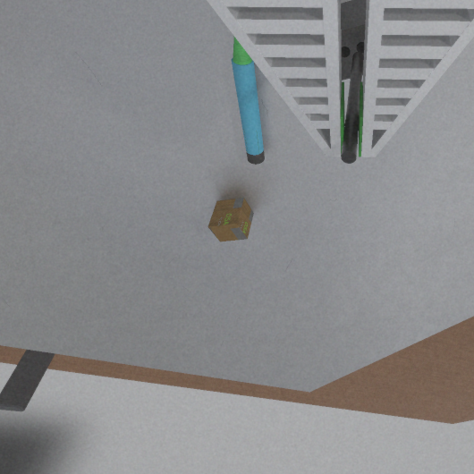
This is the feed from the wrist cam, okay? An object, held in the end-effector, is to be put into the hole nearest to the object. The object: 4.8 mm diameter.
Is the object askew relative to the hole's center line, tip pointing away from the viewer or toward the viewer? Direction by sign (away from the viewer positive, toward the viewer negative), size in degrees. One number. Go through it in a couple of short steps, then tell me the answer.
If it were straight, the object would be seen about 25° from end-on
It's seen about 23° from end-on
Its rear end leans 25 - 23 = 2° toward the viewer, so its tip points away from the viewer
Final answer: 2
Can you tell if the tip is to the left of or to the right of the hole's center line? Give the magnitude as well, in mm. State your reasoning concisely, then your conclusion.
Tip at (358, 57), hole at (361, 47)
Gap along the axis ≈ 9.4 mm
Pushed straight in, it lands at (358, 47)
Its miss has a component of 3.8 px to the left
Scale that way ≈ 2.17 px/mm
Offset = 3.8 / 2.17 = 1.8 mm
Final answer: left, 1.8 mm
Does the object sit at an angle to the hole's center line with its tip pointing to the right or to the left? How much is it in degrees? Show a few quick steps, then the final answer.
Tip at (358, 57)
50 mm back along its center line: (352, 119)
If it were straight, that would be at (358, 124)
The difference has a component of 6.1 px to the left
At about 2.86 px/mm, that's 6.1 / 2.86 = 2.1 mm
Its rear end leans asin(2.1 / 50) = 2° that way, so its tip points to the right
Final answer: right, 2°
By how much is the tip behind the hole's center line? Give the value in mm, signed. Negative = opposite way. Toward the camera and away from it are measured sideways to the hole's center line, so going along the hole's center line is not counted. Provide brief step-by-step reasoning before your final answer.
Tip at (358, 57), hole at (361, 47)
Gap along the axis ≈ 9.4 mm
Pushed straight in, it lands at (358, 47)
Its miss has a component of 0.3 px toward the viewer
Scale that way ≈ 2.22 px/mm
Offset = 0.3 / 2.22 = 0.1 mm
Final answer: -0.1
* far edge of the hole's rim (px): (361, 53)
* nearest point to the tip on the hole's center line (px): (362, 57)
